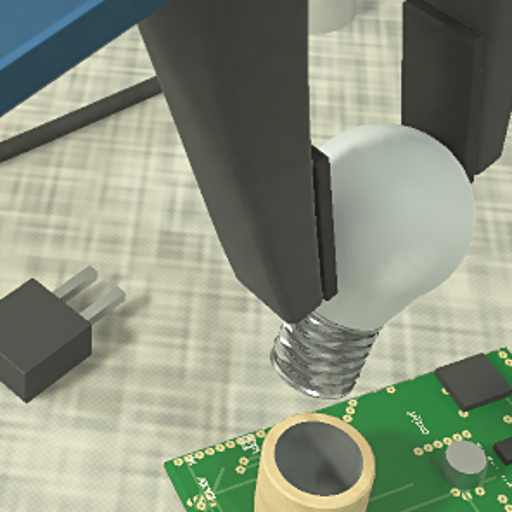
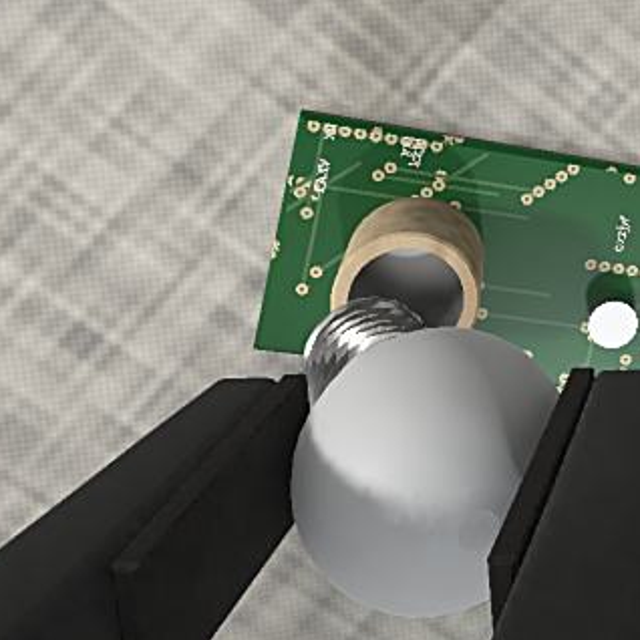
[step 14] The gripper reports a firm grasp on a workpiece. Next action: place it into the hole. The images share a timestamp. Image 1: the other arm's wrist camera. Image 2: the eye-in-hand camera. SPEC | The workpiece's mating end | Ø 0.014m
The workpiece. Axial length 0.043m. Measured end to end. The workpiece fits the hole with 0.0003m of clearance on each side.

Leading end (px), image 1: [310, 371]

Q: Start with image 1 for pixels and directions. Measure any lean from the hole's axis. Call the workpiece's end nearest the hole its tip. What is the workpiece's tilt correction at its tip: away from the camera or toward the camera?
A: The tip needs 15.9° away from the camera.

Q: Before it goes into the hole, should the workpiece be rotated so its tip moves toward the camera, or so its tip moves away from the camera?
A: It should be rotated so its tip moves away from the camera.
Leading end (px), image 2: [364, 353]
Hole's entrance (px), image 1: [318, 457]
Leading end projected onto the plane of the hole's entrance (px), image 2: [384, 282]
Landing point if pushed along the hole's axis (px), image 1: [295, 453]
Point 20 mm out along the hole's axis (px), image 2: [390, 369]
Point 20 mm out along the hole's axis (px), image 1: [334, 381]
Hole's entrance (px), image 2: [406, 301]

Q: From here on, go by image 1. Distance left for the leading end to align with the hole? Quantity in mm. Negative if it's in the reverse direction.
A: -3.8

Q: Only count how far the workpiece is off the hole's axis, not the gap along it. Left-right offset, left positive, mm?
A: 3.8 mm
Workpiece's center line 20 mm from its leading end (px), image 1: [357, 267]
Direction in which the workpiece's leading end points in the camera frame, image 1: [-0.26, 0.85, 0.46]

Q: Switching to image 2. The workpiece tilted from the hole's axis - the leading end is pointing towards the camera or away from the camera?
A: Away
